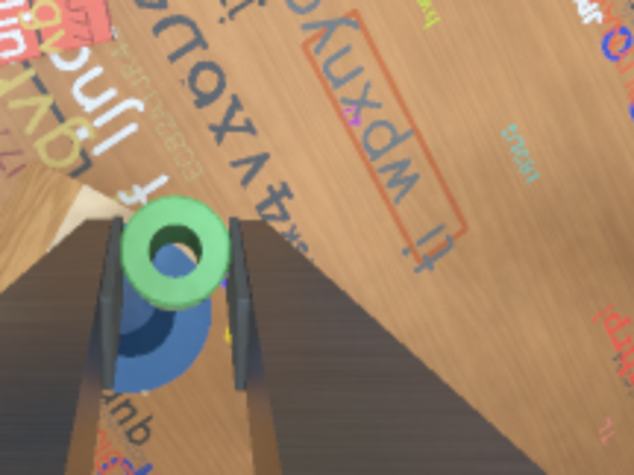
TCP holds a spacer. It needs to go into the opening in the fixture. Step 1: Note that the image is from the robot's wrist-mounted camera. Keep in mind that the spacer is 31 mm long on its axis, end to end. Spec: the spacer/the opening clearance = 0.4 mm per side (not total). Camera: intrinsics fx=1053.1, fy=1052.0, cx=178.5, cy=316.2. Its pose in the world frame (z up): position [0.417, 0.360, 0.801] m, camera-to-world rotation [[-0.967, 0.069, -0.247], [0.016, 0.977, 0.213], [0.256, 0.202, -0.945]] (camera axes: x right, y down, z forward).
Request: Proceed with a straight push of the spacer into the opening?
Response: No. Swing the spacer's tail end 8° to the right and 9° toward the bottom of the picture, pivoting on its leading end. Move the spacer 0.0057 m to the left and 0.0095 m toward the bottom of the picture. Then guide it straight in.
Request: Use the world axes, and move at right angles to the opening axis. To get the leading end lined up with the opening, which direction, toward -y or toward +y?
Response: +y
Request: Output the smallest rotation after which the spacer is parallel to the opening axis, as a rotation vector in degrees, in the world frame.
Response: [-9, -8, 0]
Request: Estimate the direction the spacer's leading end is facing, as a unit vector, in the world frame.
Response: [-0.24, 0.23, -0.94]
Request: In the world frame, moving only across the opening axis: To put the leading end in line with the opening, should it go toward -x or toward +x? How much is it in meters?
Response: 0.0060 m +x
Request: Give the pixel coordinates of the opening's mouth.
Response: (131,313)
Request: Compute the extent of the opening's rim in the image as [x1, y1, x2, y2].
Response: [87, 269, 175, 357]
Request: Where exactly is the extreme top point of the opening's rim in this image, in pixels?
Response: (131,269)
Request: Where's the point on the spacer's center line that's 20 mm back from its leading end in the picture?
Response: (175,256)
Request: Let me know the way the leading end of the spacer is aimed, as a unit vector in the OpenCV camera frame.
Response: [0.00, 0.01, 1.00]
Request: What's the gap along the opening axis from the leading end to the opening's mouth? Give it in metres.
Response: Can't tell exactly from nearly end-on: roughly 0.0070 to 0.0260 m. A look from the side would help.
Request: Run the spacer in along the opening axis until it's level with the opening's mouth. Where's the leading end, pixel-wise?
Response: (164,258)
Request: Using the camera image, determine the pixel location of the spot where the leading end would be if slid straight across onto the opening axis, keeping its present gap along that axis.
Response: (140,325)
